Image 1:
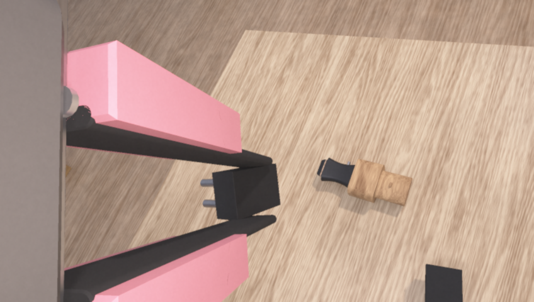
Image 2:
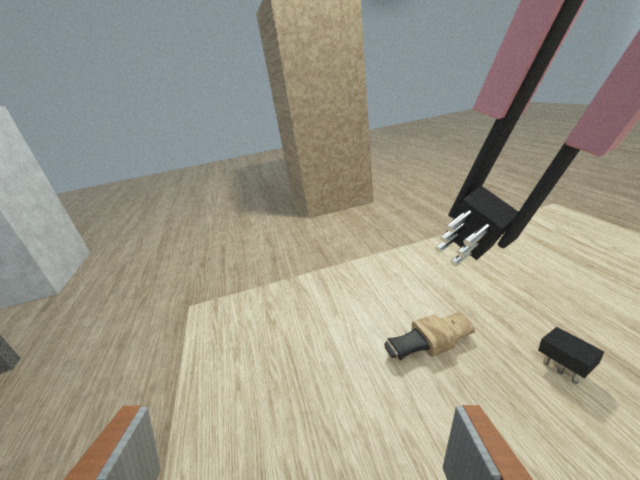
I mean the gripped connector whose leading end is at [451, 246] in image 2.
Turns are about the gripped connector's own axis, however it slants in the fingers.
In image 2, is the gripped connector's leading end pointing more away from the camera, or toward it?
toward

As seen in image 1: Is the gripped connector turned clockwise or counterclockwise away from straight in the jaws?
counterclockwise

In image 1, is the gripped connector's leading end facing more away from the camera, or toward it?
away
